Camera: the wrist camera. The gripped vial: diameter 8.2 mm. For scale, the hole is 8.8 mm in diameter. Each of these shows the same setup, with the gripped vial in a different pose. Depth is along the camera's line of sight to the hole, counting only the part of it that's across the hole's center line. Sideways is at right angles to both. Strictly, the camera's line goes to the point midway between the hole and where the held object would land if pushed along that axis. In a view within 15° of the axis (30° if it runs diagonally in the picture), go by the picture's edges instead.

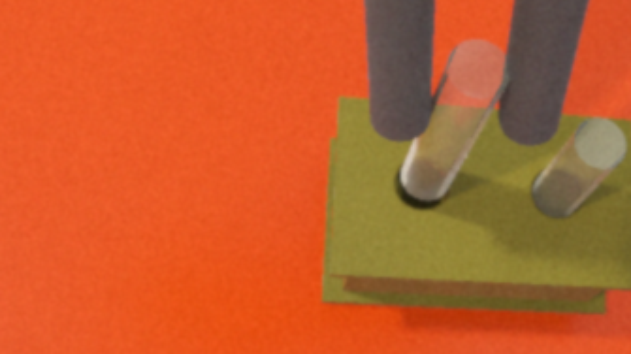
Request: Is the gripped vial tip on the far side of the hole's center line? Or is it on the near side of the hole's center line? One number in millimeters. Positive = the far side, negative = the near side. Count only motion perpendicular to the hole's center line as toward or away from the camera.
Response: 0.0
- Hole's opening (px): (422, 183)
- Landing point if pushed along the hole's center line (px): (422, 183)

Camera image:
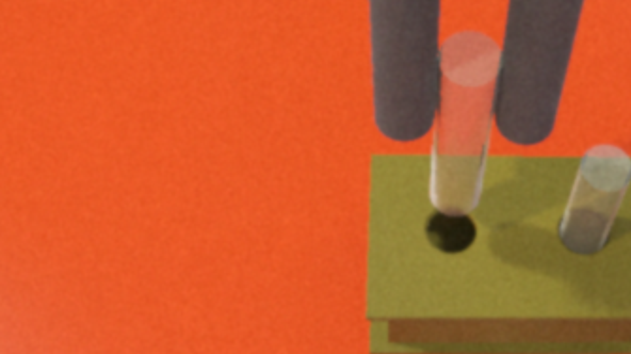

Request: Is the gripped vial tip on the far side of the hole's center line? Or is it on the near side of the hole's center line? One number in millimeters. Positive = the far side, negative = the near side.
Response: 0.1
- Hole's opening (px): (452, 229)
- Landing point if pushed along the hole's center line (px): (451, 228)

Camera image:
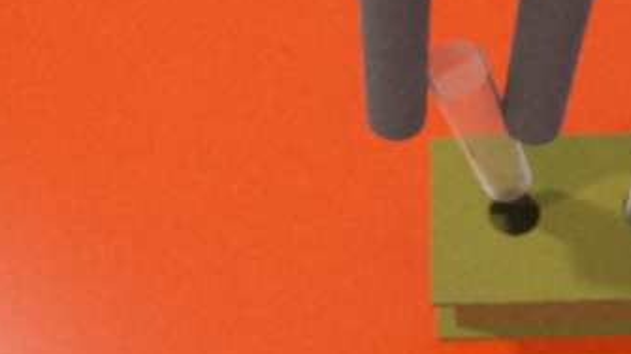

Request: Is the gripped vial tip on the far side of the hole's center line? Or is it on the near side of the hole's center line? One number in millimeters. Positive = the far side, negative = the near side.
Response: 1.7
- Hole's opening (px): (515, 211)
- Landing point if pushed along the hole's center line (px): (506, 201)

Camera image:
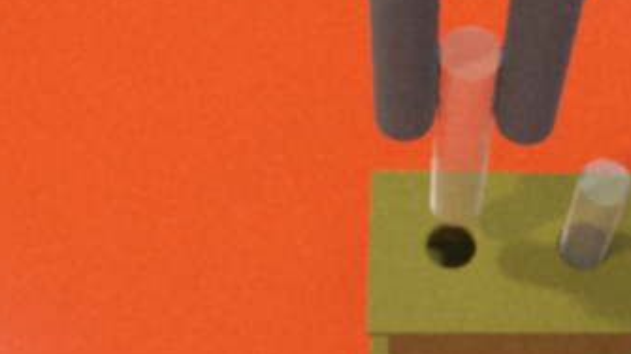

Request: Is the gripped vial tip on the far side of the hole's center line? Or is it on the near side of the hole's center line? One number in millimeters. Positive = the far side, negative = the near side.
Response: 0.0
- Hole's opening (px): (452, 244)
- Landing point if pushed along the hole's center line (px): (452, 244)

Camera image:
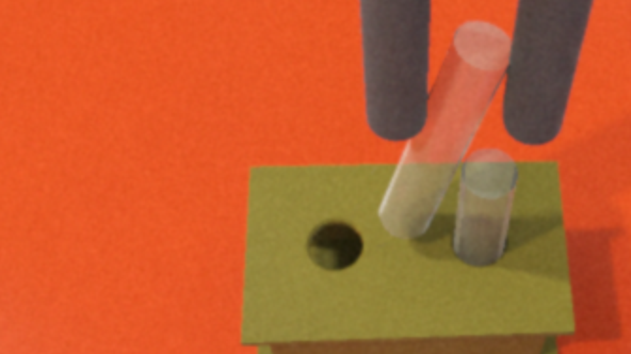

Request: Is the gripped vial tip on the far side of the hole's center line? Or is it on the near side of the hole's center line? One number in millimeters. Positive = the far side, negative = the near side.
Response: 1.4
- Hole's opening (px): (336, 244)
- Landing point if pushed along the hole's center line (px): (403, 231)

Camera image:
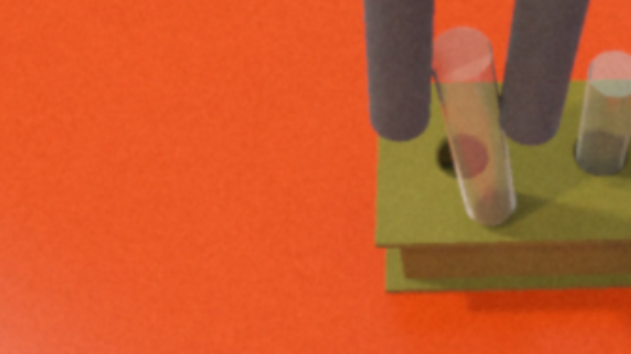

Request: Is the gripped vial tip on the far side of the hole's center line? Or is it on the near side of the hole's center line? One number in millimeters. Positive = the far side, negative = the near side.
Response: -10.3
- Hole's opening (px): (463, 154)
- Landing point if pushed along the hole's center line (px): (490, 209)

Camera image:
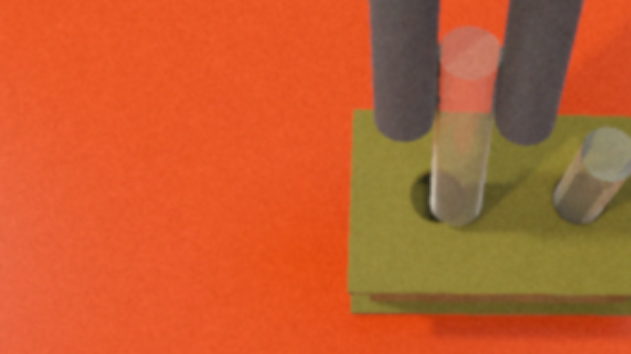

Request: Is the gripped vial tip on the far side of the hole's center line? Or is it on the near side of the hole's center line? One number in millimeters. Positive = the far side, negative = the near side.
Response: -1.3
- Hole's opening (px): (439, 195)
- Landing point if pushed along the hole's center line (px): (455, 206)

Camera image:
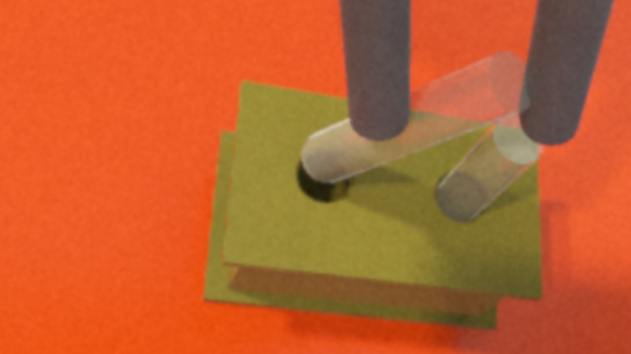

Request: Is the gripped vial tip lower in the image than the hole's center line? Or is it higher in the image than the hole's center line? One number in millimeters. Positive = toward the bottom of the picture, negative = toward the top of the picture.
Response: -1.7
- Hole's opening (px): (325, 176)
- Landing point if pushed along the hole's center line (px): (318, 165)
